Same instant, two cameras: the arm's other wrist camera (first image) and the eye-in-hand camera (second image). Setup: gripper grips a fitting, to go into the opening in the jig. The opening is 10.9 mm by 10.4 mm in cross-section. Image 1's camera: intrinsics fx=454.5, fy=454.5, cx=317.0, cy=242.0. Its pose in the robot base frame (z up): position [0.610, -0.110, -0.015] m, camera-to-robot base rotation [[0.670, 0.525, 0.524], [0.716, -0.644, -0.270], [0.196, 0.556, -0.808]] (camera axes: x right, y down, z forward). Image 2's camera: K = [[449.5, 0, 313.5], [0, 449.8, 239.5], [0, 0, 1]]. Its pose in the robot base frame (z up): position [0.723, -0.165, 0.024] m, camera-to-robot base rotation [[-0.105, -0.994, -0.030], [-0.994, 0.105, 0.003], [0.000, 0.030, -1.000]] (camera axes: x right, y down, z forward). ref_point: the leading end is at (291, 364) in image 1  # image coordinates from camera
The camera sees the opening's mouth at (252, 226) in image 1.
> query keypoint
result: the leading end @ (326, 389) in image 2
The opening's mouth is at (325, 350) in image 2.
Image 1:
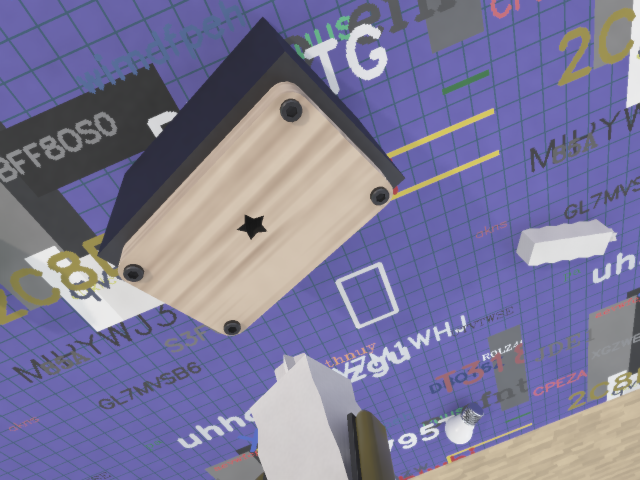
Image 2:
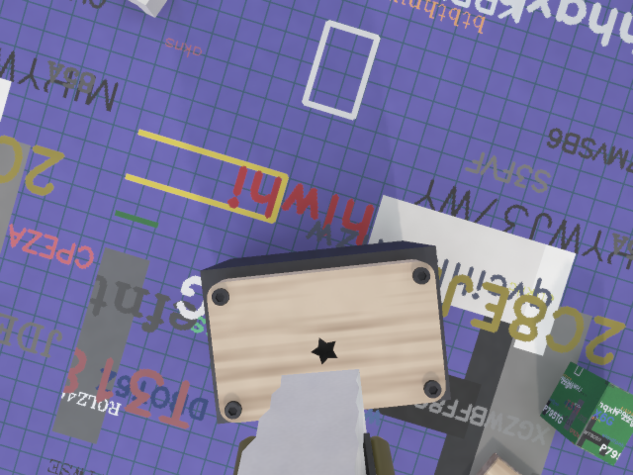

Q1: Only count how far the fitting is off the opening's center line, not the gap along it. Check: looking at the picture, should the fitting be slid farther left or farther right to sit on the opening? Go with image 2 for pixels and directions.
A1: Farther right
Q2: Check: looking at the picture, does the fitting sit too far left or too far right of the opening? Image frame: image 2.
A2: Too far left
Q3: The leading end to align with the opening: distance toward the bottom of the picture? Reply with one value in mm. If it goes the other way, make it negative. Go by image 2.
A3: +6.3
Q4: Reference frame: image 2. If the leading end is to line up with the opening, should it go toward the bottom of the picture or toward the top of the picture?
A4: down
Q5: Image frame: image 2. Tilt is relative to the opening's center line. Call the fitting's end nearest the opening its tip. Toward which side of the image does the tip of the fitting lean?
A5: Right
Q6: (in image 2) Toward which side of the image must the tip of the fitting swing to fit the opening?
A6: Left
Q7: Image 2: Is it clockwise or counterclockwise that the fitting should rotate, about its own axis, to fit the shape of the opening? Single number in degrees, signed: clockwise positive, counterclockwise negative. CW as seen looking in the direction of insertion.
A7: +1
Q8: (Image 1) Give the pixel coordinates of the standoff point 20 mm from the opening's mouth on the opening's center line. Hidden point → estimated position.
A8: (257, 260)
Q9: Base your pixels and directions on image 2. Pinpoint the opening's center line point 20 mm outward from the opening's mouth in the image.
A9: (326, 366)
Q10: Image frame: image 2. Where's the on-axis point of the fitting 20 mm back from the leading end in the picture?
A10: (319, 423)
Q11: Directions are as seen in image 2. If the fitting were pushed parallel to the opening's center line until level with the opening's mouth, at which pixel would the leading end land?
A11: (322, 334)
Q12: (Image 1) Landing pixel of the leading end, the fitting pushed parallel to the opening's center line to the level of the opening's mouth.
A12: (266, 235)
